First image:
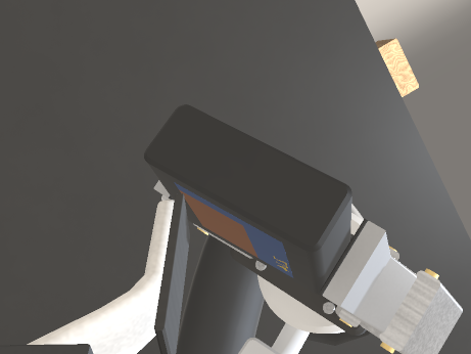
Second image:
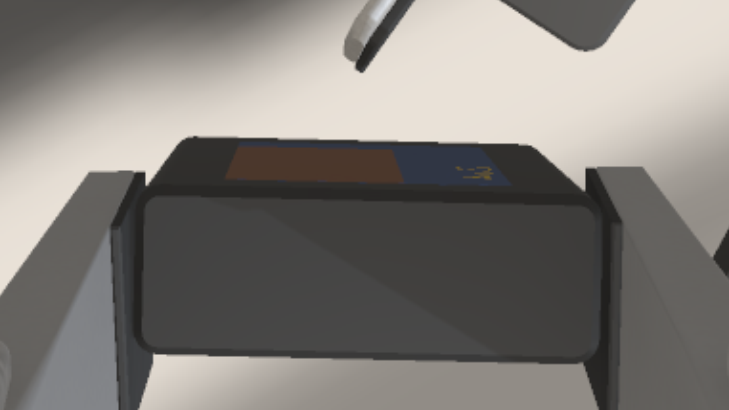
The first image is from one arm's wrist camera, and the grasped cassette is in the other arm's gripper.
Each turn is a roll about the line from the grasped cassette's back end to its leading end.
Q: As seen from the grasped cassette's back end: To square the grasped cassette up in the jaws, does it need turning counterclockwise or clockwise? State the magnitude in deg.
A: 2° counterclockwise
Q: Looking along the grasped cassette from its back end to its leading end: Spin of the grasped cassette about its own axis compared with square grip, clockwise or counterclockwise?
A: clockwise
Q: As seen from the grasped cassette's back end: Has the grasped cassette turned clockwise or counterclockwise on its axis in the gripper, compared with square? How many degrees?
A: 2° clockwise
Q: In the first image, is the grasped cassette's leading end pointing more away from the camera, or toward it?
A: toward
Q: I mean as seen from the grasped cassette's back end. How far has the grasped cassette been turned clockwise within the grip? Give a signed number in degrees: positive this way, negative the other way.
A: 2
